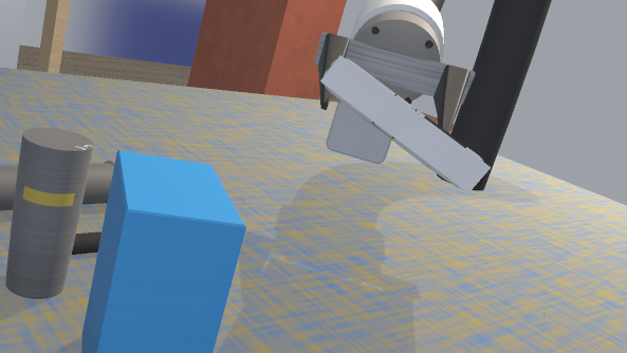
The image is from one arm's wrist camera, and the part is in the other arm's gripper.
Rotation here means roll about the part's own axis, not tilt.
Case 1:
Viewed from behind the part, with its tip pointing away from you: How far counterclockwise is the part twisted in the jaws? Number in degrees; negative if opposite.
21
